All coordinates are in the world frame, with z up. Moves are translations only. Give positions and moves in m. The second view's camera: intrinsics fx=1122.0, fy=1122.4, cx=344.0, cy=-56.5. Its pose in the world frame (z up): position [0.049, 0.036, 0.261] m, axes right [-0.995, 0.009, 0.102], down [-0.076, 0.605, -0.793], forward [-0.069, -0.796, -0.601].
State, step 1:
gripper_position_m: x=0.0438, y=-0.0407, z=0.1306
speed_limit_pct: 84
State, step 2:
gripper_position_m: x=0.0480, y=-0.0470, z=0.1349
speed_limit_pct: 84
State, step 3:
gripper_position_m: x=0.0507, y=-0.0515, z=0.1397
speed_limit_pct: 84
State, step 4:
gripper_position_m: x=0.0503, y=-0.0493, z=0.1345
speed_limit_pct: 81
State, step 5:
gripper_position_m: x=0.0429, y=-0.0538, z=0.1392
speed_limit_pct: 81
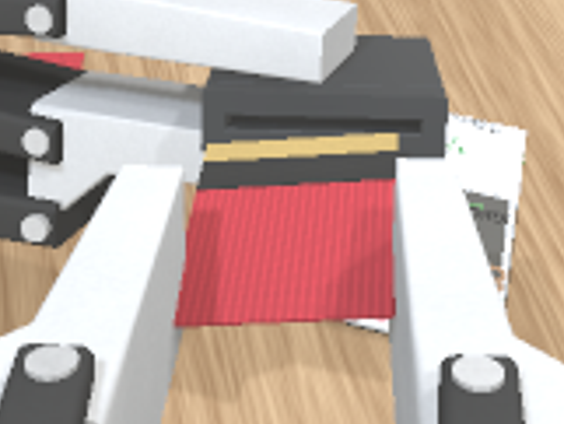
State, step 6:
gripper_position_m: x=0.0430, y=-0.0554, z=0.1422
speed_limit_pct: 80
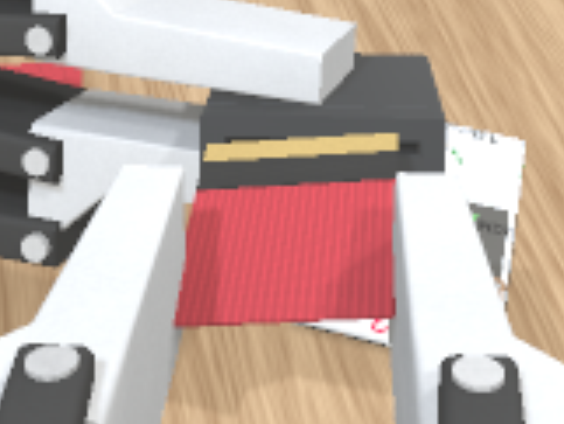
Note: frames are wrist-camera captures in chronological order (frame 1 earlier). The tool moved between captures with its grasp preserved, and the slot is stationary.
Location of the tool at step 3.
x=0.0507, y=-0.0515, z=0.1397

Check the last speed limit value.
80%

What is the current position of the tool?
x=0.0430, y=-0.0554, z=0.1422
